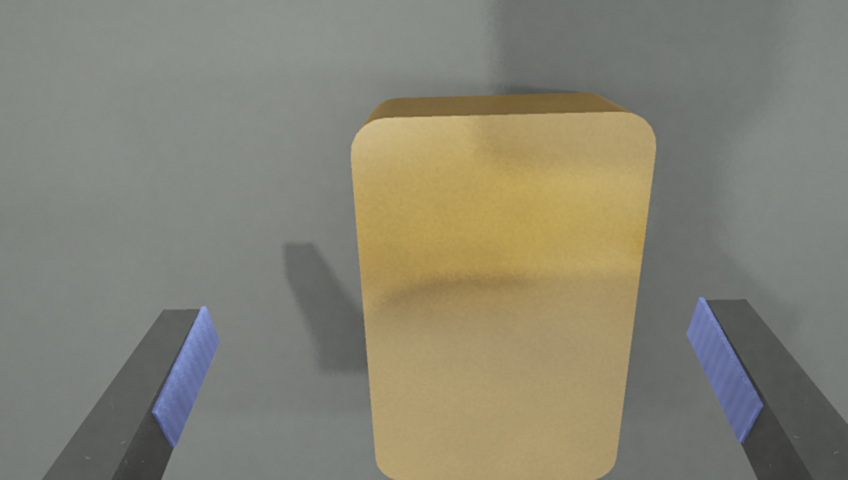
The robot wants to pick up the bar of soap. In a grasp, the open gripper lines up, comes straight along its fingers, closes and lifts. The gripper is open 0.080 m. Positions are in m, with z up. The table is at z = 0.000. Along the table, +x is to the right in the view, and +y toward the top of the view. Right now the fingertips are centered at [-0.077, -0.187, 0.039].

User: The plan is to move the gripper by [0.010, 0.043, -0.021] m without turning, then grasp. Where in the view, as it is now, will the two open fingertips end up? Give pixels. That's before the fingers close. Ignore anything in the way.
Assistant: [277, 52] and [744, 34]

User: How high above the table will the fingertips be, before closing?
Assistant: 0.018 m

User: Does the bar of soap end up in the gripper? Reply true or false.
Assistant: false

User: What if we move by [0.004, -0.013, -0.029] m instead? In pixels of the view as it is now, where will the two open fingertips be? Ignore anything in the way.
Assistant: [288, 305] and [645, 299]

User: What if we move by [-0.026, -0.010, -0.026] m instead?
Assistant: [147, 302] and [509, 295]
